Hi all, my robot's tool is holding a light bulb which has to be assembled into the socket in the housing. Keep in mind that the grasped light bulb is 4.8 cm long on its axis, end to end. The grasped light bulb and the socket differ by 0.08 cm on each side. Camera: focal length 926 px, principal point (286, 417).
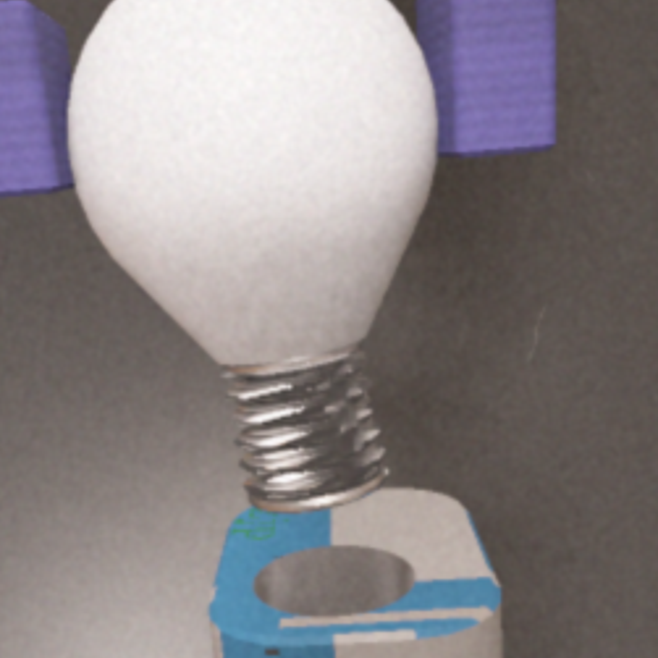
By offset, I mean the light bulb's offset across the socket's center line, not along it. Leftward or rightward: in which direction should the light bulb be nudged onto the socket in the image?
Rightward
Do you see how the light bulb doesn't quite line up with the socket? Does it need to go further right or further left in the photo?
It needs to go further right.
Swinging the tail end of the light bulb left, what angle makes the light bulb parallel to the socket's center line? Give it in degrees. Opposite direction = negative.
-6
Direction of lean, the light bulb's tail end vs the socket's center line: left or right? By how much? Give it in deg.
6° left
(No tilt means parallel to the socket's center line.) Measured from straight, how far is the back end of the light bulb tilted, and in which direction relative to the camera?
3°, away from the camera
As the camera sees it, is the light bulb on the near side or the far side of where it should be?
the far side
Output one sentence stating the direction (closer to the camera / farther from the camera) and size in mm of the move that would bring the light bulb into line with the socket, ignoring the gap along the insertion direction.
Move it 3 mm closer to the camera.
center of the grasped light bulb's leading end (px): (317, 490)
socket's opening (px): (333, 578)
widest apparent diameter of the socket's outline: 163 px
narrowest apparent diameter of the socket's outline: 71 px
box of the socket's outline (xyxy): [252, 545, 415, 617]
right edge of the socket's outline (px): (415, 572)
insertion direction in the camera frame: [0.08, 0.96, 0.26]
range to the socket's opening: 9.0 cm
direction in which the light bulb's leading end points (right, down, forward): [0.18, 0.96, 0.21]
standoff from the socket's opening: 8 mm
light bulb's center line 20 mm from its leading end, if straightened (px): (301, 281)
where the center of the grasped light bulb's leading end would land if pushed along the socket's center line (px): (323, 567)
